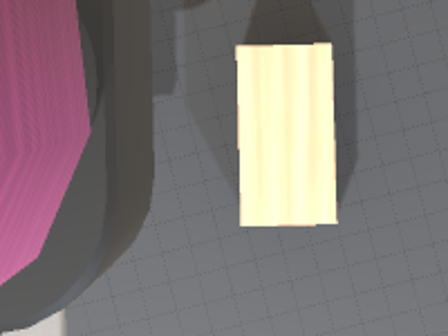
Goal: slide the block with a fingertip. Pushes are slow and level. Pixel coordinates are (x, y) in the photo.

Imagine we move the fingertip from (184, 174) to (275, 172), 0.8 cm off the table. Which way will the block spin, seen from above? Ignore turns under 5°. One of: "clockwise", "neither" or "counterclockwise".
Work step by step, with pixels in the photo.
In the photo, it goes mostly right.
The center of mass is at (287, 132).
The push's line passes below the center of mass.
Pushing right, below the center of mass, turns it counterclockwise.
Answer: counterclockwise
